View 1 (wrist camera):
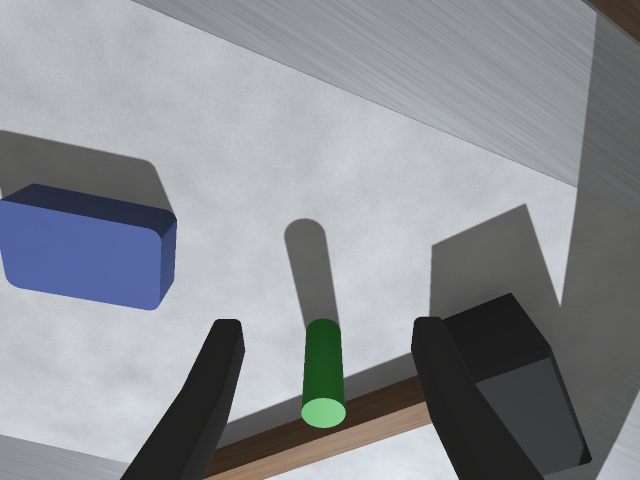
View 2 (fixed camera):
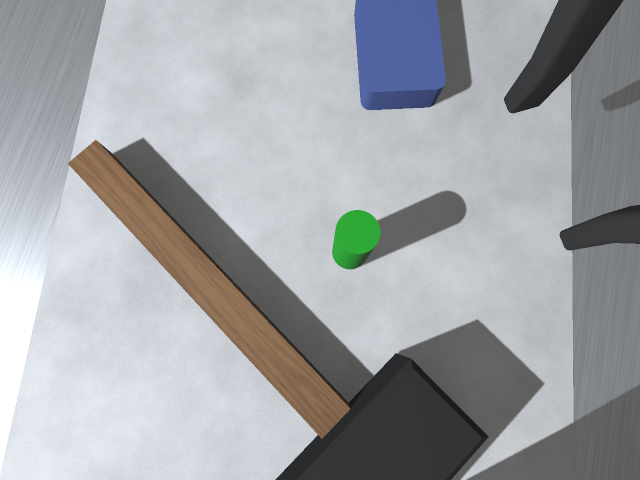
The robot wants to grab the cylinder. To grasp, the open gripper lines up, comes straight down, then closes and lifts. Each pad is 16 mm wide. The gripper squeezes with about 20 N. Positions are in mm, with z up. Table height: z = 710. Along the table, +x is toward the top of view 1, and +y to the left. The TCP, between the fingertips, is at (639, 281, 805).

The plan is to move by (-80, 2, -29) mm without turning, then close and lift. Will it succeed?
No

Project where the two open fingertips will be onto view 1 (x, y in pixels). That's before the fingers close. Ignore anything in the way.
(265, 420) and (377, 419)

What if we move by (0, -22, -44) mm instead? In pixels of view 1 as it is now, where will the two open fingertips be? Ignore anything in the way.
(313, 266) and (442, 264)

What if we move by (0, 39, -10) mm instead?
(138, 317) and (295, 315)

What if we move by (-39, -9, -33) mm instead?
(283, 352) and (406, 350)
